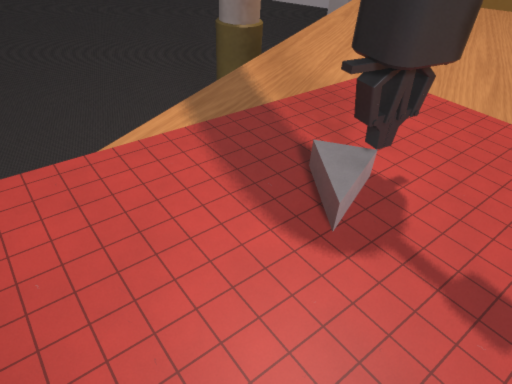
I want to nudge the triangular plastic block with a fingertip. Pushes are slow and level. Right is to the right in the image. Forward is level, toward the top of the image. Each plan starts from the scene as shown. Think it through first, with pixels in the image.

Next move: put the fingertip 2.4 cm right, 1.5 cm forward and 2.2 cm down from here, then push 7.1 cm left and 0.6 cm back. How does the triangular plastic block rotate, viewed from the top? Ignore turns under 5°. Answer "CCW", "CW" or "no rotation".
Center of mass: (340, 175)
Path: (393, 156) to (314, 157)
Looking along the push, its line passes 2.6 cm right of the center of mass.
Pushing on the right turns it counterclockwise.
Answer: CCW

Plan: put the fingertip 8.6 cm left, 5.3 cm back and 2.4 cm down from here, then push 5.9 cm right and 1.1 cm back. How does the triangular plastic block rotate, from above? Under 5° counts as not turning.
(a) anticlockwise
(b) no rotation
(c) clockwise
Center of mass: (340, 175)
Path: (273, 203) to (355, 216)
Looking along the push, its line passes 4.8 cm right of the center of mass.
Pushing on the right turns it counterclockwise.
Answer: a

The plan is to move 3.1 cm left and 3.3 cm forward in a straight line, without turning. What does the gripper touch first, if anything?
Path of the gripper's tip: (377, 143) to (333, 123)
Height above the table: 3.6 cm to 3.6 cm
Nothing is in the way.
Answer: Nothing

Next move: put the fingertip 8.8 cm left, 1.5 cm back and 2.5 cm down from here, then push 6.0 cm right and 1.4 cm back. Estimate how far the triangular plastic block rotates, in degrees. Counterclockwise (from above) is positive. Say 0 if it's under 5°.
Center of mass: (340, 175)
Path: (269, 174) to (344, 187)
Looking along the push, its line passes 1.4 cm right of the center of mass.
Pushing on the right turns it counterclockwise.
Answer: 24

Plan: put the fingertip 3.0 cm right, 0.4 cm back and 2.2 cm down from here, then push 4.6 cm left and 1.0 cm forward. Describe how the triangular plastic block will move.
Center of mass: (340, 175)
Path: (407, 170) to (352, 161)
Looking along the push, its line passes 2.3 cm right of the center of mass.
Pushing on the right turns it counterclockwise.
Answer: It slides, and turns counterclockwise by about 35° (seen from above).
